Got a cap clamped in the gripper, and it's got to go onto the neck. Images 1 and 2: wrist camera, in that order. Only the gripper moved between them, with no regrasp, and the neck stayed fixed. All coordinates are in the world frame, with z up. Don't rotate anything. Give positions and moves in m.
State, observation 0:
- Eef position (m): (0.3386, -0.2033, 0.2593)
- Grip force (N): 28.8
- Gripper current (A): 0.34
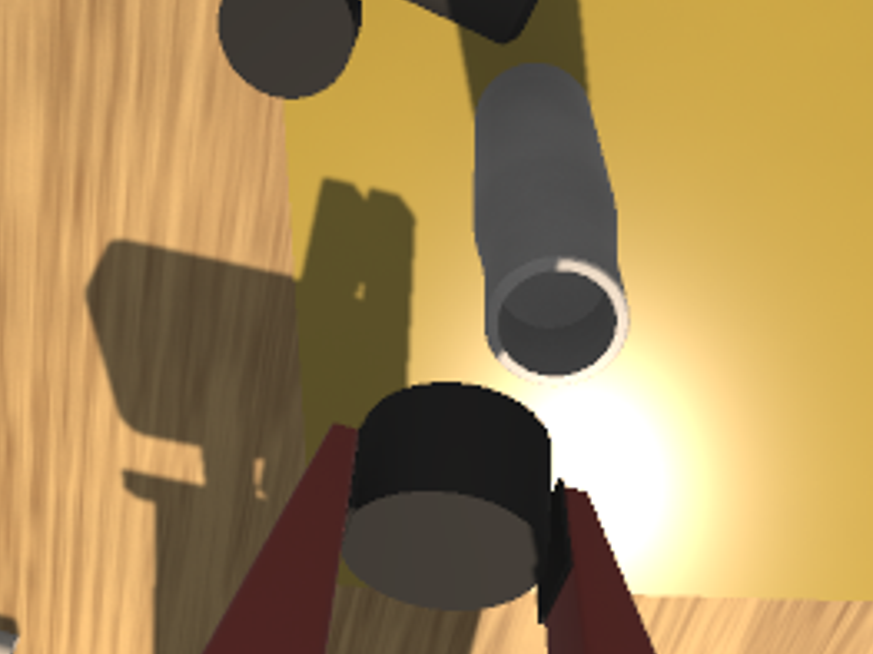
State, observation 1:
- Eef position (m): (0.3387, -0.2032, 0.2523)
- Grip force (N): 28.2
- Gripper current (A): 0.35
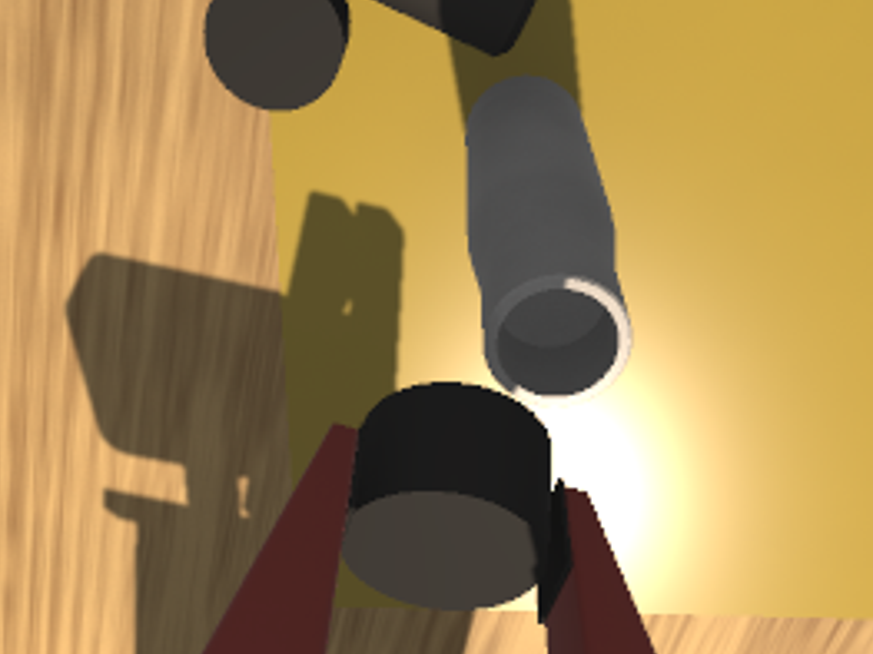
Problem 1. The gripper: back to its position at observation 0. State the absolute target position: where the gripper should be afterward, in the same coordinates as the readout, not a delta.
(0.3386, -0.2033, 0.2593)
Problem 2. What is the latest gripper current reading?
0.35 A
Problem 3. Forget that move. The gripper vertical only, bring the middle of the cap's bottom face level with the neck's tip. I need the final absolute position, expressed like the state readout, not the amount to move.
(0.3387, -0.2032, 0.2371)
